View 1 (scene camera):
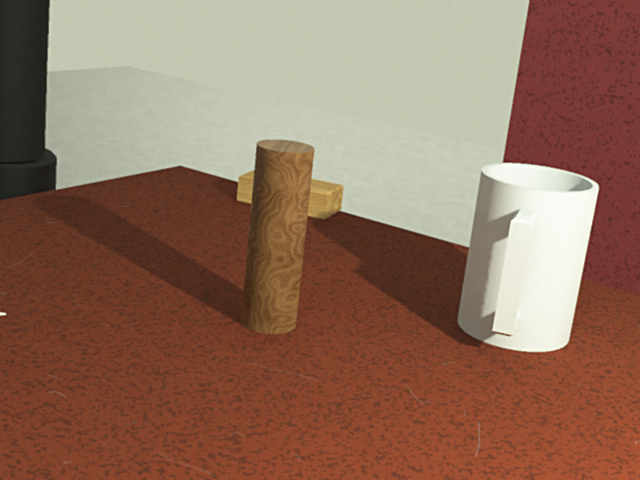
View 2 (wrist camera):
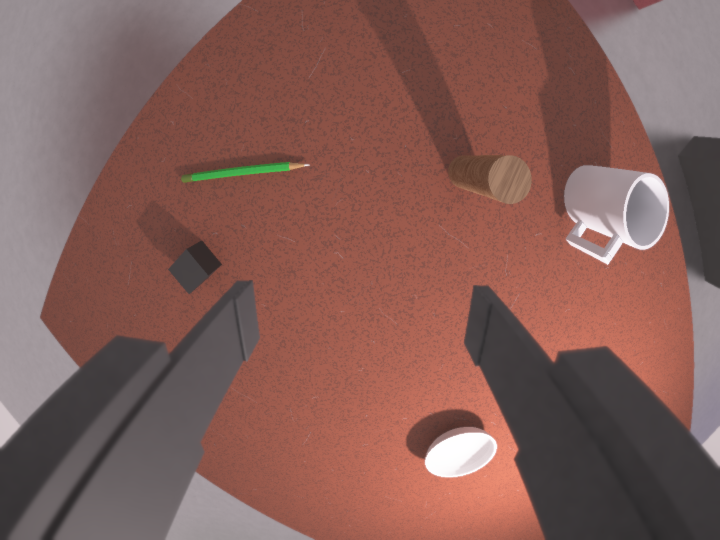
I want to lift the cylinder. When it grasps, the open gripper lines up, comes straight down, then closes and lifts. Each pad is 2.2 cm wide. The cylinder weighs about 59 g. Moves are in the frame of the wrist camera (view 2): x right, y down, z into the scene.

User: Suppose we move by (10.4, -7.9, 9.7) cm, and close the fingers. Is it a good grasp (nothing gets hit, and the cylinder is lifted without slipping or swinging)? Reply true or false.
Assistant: true

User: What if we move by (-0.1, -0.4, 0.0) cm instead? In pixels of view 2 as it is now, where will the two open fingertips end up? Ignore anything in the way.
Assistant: (254, 299) and (466, 304)

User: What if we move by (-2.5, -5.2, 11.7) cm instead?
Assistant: (274, 217) and (376, 217)

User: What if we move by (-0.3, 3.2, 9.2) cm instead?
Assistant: (298, 342) and (413, 345)

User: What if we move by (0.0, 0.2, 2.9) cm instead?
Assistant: (277, 307) and (446, 310)
